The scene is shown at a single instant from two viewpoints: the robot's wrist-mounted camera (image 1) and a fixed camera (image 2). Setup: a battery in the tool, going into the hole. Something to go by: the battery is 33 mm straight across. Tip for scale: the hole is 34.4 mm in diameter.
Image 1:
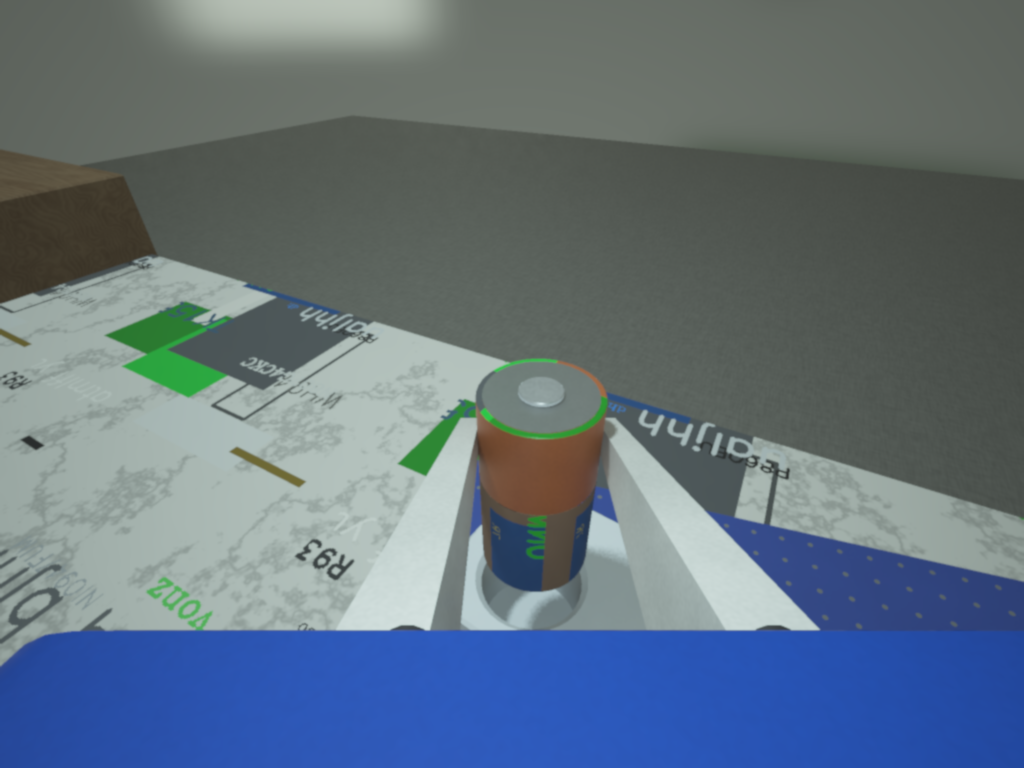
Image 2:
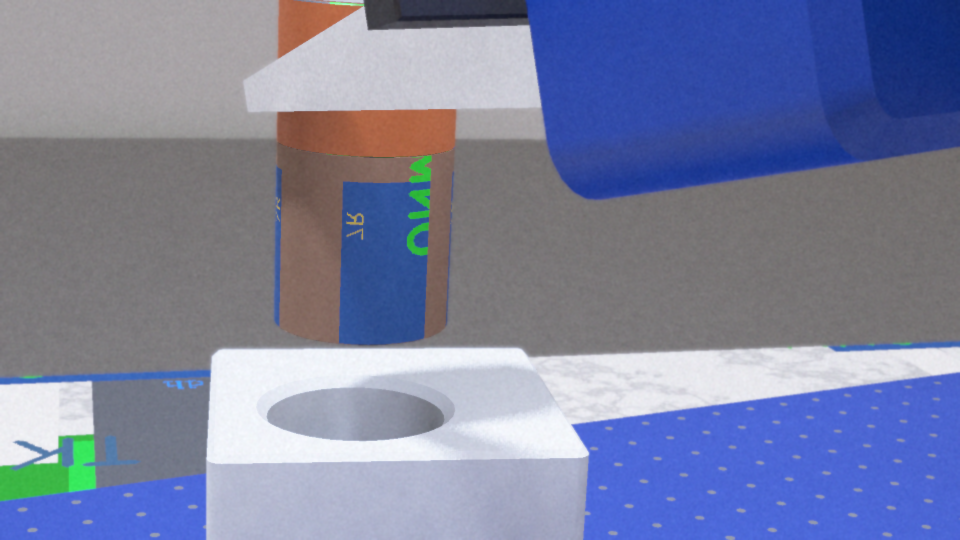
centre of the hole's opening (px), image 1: (531, 576)
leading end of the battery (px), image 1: (534, 545)
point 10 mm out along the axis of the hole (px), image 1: (532, 558)
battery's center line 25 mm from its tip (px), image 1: (536, 492)
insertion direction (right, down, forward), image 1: [0.00, 0.81, 0.58]
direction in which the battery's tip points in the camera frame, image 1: [0.00, 0.81, 0.58]
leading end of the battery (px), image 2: (360, 321)
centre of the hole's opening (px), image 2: (356, 406)
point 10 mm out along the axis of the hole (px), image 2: (357, 356)
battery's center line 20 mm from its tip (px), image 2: (363, 219)
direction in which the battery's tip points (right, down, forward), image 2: [-0.05, 0.97, 0.24]
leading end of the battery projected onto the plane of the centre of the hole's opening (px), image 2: (358, 405)
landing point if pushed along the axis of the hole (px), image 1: (533, 576)

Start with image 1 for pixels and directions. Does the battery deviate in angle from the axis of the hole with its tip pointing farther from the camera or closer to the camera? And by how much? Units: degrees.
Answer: 0 degrees

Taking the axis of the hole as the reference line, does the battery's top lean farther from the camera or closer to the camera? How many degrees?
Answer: 0 degrees
